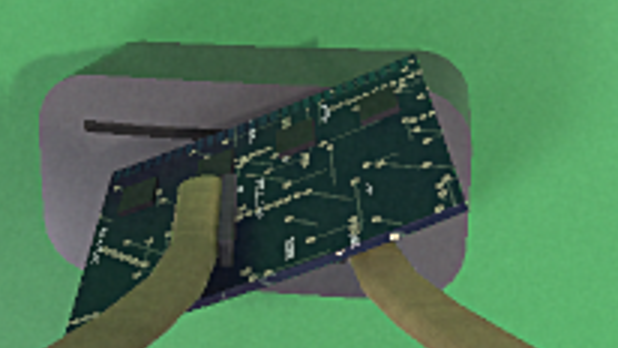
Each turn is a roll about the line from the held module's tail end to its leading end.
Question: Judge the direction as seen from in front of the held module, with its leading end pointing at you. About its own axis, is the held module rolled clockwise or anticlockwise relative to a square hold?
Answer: Clockwise
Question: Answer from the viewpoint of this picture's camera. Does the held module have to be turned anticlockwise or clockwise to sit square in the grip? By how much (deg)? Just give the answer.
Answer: Clockwise, 23°
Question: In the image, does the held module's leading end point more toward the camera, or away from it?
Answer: Away
